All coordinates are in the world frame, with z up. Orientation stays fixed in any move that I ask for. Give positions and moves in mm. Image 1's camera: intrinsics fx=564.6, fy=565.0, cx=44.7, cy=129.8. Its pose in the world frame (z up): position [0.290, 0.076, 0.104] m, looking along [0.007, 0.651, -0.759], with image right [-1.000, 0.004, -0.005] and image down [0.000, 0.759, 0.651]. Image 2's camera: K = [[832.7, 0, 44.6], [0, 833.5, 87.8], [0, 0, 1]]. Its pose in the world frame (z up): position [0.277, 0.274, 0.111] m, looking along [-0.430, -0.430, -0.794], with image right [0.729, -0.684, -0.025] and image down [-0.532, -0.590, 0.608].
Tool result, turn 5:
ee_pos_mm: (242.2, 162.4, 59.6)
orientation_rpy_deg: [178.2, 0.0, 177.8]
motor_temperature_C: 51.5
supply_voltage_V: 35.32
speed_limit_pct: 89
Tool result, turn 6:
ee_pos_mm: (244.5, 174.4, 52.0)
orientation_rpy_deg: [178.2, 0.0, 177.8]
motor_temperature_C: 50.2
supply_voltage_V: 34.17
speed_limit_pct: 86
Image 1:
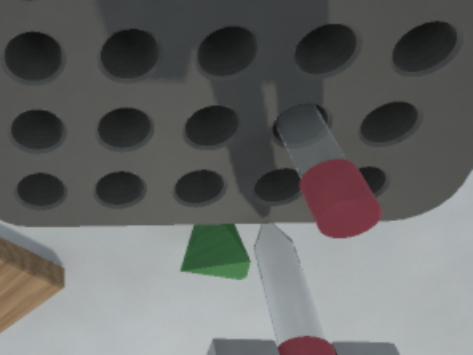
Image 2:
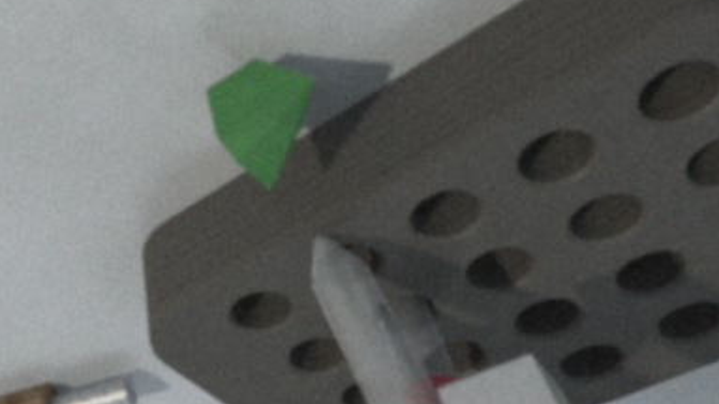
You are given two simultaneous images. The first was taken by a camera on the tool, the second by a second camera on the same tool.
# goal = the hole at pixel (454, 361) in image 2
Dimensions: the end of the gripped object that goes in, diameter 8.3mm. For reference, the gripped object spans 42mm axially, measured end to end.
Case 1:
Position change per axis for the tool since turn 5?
(2.3, 12.0, -7.6)
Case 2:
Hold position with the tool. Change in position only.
(0.0, 0.0, 0.0)
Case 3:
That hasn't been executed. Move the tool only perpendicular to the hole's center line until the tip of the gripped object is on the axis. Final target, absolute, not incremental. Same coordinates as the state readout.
(244.8, 129.7, 52.0)
